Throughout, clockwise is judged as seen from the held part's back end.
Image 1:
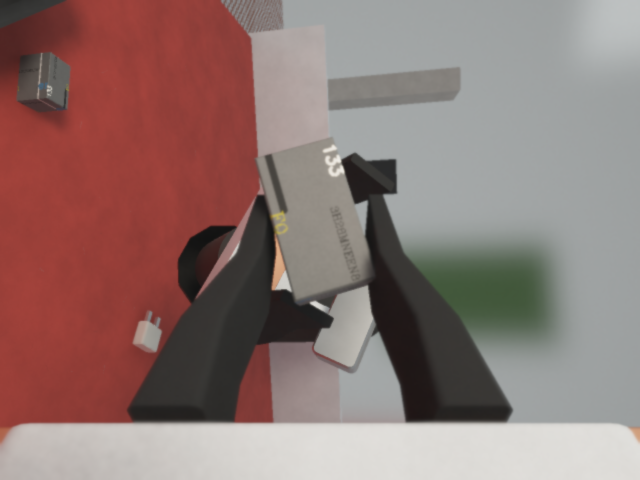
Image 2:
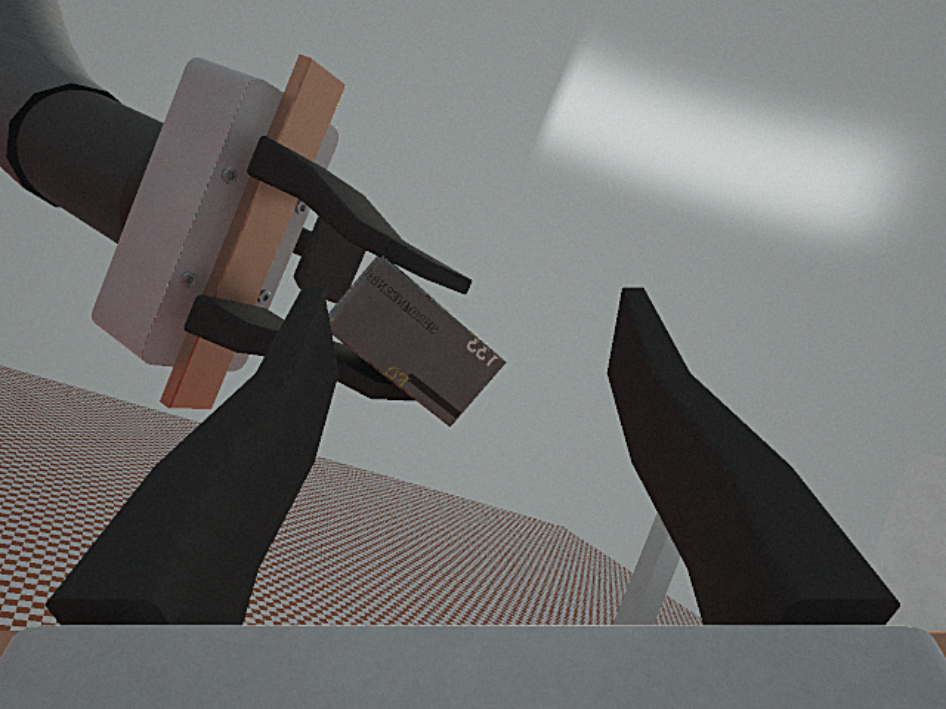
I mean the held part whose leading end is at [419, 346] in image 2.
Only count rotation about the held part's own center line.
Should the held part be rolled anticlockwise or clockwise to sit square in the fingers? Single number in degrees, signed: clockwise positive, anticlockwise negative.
+16.4
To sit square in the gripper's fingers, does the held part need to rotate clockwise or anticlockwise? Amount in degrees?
16.4 deg clockwise
